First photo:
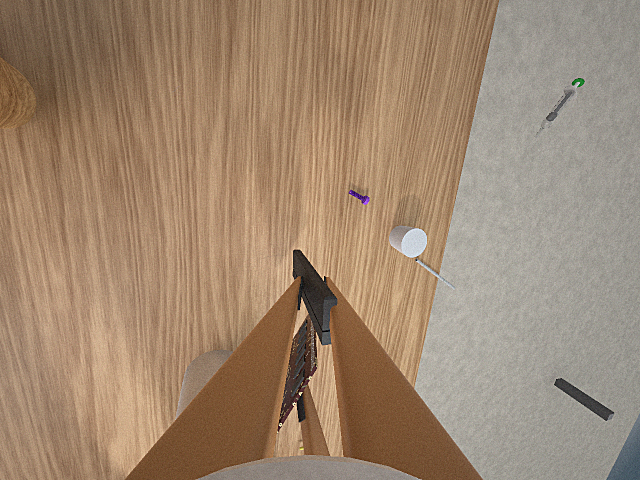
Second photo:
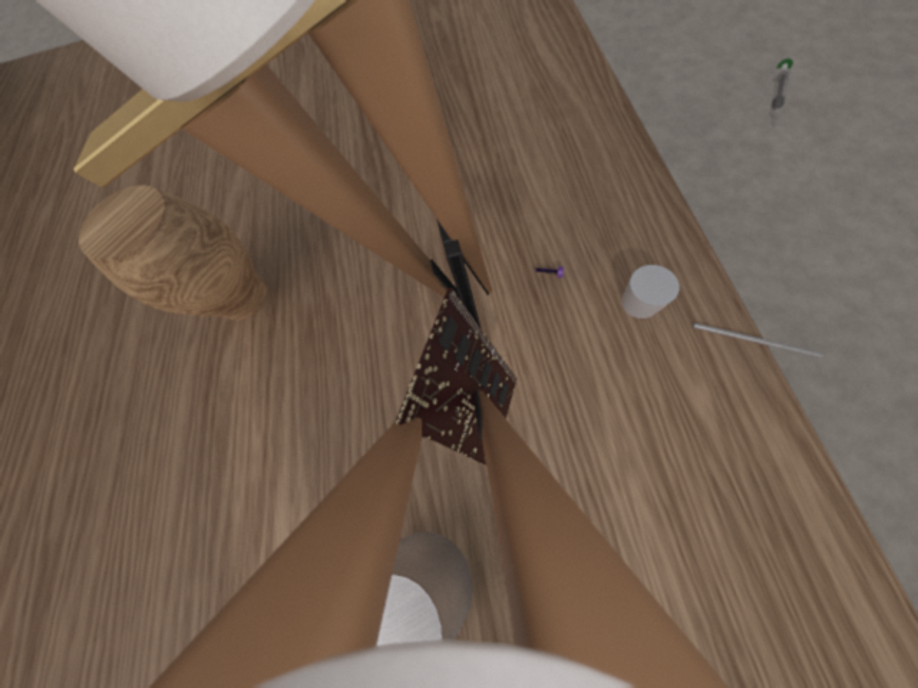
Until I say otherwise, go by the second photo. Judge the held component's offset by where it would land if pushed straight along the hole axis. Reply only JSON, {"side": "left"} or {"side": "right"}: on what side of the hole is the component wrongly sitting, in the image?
{"side": "right"}

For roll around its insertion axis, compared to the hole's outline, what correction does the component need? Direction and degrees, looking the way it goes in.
Clockwise 15°

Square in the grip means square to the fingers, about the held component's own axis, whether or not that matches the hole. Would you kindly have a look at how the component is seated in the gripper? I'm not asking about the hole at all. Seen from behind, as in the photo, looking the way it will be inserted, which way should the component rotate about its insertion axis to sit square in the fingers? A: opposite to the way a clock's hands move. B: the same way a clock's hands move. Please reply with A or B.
B

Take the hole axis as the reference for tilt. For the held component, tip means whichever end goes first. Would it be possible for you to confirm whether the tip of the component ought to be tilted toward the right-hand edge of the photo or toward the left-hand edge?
It ought to be tilted toward the left-hand edge.
